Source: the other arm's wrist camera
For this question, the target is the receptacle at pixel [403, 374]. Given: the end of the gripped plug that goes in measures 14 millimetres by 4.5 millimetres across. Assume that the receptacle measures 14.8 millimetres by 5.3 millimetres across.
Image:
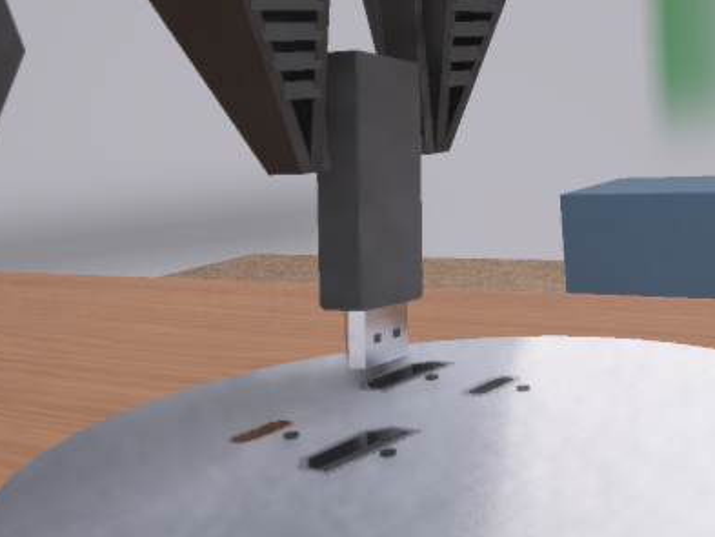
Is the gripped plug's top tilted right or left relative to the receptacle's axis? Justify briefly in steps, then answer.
Bottom at (374, 362)
30 mm back along its center line: (371, 165)
If it were straight, that would be at (355, 166)
The difference has a component of 16.1 px right
At about 6.72 px/mm, that's 16.1 / 6.72 = 2.4 mm
Its top leans asin(2.4 / 30) = 5° that way, so its bottom points left
So: Right

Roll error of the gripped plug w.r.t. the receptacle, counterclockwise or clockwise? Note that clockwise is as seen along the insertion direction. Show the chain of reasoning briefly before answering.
Across its bottom, its midline runs from (361, 361) to (387, 363)
Matched to the receptacle, that would run from (363, 361) to (385, 364)
So it's rolled about 14° counterclockwise
So: Counterclockwise

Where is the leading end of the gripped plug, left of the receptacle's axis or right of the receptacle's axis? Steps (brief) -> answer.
Bottom at (374, 362), receptacle at (403, 374)
Gap along the axis ≈ 1.0 mm
Pushed straight in, it lands at (375, 368)
Its miss has a component of 27.6 px left
Scale that way ≈ 6.67 px/mm
Offset = 27.6 / 6.67 = 4.1 mm
So: Left

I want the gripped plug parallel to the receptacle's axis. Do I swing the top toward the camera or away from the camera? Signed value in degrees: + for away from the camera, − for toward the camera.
-5

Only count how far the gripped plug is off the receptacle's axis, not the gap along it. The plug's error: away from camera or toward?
Away from the camera.
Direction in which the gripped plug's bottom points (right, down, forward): [0.01, 1.00, 0.07]
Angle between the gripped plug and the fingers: 7 degrees
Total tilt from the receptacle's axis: 7 degrees
